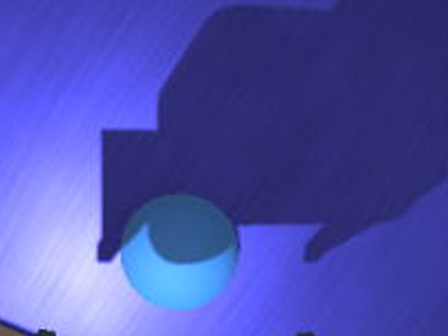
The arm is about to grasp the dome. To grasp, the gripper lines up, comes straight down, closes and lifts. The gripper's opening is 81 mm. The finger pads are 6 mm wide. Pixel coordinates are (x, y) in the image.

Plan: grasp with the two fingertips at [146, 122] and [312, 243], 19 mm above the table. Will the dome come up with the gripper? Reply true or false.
false
